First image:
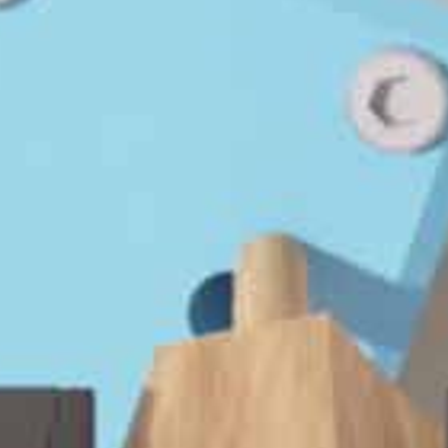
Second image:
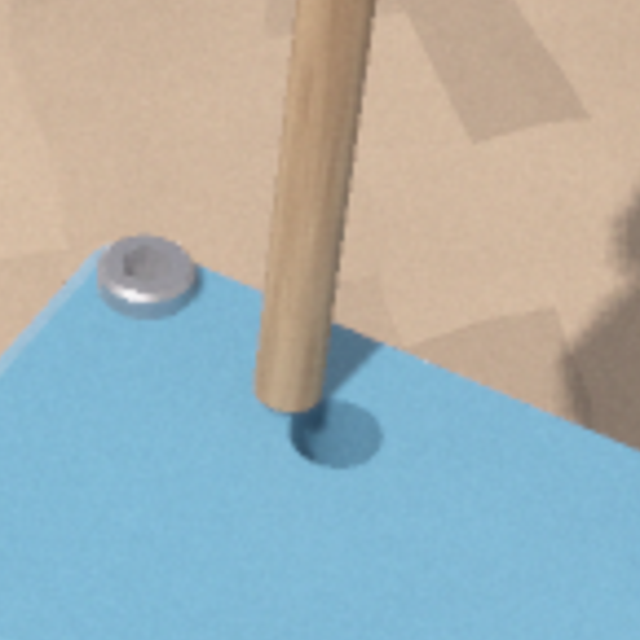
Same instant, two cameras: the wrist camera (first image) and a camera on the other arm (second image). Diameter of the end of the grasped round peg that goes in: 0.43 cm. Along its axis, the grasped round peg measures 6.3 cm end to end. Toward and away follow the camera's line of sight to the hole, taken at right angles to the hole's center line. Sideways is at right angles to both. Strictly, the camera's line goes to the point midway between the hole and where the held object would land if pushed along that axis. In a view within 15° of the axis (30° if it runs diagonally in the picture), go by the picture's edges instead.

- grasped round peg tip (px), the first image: x=271, y=264
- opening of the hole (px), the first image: x=234, y=316
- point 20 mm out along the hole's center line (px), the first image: x=186, y=421
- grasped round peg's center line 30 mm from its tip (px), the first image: x=271, y=429
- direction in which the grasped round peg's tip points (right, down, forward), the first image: [0.00, -0.37, 0.93]
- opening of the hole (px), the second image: x=335, y=433
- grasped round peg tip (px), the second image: x=287, y=393
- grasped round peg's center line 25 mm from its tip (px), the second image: x=333, y=28
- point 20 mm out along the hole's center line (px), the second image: x=368, y=176
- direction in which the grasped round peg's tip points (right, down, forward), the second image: [-0.10, 0.66, 0.74]
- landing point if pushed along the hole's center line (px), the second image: x=286, y=397
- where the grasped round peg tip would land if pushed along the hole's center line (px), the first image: x=271, y=262
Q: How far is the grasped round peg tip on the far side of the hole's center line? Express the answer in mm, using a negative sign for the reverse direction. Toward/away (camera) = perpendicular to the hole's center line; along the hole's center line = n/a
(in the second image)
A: 2.6
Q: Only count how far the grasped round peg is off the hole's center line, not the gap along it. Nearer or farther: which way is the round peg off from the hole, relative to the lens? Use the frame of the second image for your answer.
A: Farther
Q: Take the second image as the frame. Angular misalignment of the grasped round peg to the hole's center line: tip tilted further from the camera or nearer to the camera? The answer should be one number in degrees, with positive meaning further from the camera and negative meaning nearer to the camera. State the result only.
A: -7
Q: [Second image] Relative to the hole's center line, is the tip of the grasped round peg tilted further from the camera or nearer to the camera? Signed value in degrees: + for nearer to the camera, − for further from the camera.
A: 7
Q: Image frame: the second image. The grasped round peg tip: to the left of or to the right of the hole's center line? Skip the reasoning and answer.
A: left
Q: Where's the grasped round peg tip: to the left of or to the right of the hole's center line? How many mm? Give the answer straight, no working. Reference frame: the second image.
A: left, 3.2 mm
